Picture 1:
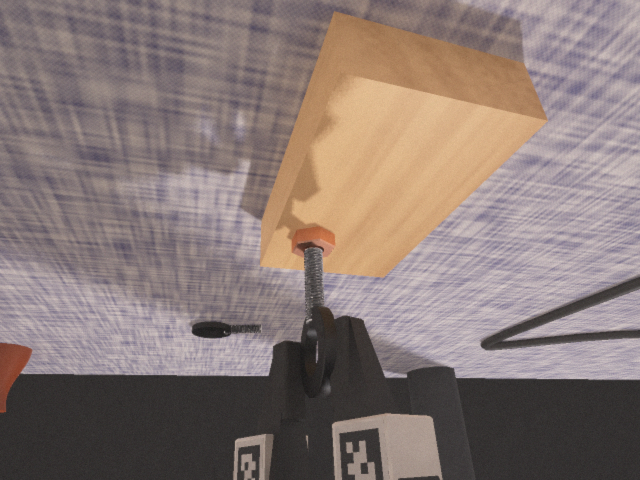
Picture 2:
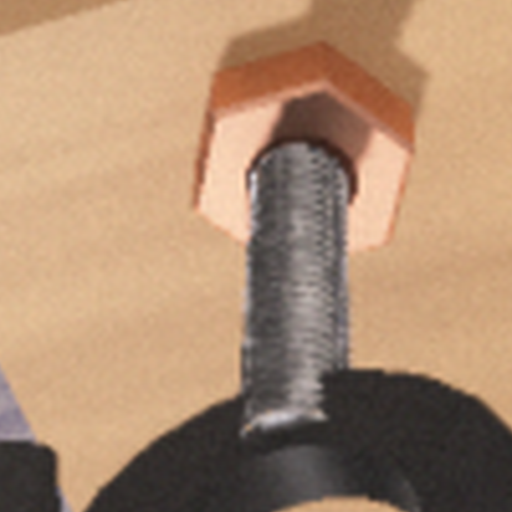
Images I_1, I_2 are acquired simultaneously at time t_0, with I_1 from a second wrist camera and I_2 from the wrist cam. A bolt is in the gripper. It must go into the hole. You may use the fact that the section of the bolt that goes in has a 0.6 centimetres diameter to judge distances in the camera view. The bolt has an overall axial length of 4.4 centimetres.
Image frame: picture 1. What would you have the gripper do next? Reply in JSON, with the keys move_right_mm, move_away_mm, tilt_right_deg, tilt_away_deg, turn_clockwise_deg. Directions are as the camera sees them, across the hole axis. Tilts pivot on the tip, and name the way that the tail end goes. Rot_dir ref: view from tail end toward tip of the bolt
{"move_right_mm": 0.1, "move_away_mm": -0.2, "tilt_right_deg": 0, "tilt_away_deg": 0, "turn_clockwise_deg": 0}
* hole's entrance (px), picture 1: [313, 250]
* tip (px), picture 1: [313, 251]
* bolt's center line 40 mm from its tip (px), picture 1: [318, 382]
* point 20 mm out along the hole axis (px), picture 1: [315, 311]
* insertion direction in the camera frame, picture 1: [-0.04, -0.87, 0.48]
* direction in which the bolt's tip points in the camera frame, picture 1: [-0.04, -0.87, 0.48]
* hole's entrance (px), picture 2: [301, 182]
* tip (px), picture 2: [298, 183]
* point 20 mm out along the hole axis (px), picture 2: [299, 409]
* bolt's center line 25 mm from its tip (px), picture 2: [294, 480]
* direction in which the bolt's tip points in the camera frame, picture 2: [0.05, -0.42, 0.91]
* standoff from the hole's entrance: 0.2 mm
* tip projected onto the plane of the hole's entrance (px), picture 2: [298, 182]
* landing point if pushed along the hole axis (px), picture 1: [313, 250]
